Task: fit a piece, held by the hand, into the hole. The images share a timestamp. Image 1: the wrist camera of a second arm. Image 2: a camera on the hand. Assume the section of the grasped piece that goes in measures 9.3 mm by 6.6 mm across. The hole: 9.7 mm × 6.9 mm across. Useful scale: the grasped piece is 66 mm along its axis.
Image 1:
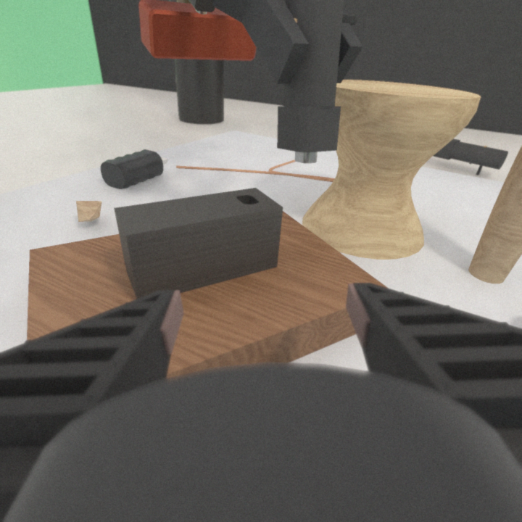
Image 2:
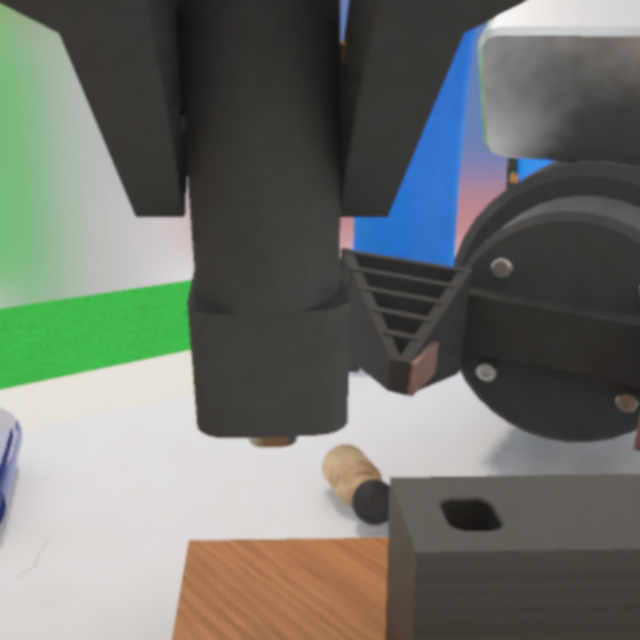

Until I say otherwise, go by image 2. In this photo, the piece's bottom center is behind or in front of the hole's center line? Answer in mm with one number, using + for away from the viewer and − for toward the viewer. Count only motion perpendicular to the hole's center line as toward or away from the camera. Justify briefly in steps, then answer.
Image 2: bottom at x=272, y=430, hole at x=470, y=513
Image 1: bottom at x=305, y=161, hole at x=247, y=199
Let g be the gap along the axis, d the offset away from image 2's camera, and s the offset to the right in image 2
s ≈ -26.4 mm
In image 2 it looks 8.1 mm out along the axis: 0.9 g + 0.43 d + 0.05 s = 8.1
In image 1 it looks 16.3 mm out along the axis: 0.92 g - 0.36 d - 0.13 s = 16.3
Solving: g = 12.4 mm, d = -4.1 mm
Answer: -4.1
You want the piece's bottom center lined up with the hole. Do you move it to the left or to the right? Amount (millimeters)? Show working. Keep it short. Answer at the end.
Bottom at x=272, y=430, hole at x=470, y=513
Gap along the axis ≈ 12.4 mm
Pushed straight in, it lands at x=273, y=516
Its miss has a component of 196.8 px to the left
Scale that way ≈ 7.45 px/mm
Offset = 196.8 / 7.45 = 26.4 mm
Answer: 26.4 mm right
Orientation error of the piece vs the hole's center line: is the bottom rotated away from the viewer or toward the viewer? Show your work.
If it were straight, the piece would be seen about 69° from end-on
It's seen about 60° from end-on
Its top leans 69 - 60 = 9° toward the viewer, so its bottom points away from the viewer
Answer: Away
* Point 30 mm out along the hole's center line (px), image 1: x=250, y=119
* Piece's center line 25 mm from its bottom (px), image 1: x=309, y=94
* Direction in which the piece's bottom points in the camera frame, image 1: [0.00, 0.91, 0.42]
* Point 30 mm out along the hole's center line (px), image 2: x=482, y=296
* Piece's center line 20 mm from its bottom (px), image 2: x=267, y=287
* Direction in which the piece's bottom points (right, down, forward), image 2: [0.04, 0.91, 0.41]
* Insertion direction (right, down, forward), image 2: [0.01, 0.96, 0.27]
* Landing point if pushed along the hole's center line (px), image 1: x=301, y=190
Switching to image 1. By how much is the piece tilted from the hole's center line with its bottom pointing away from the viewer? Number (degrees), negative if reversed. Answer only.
-8
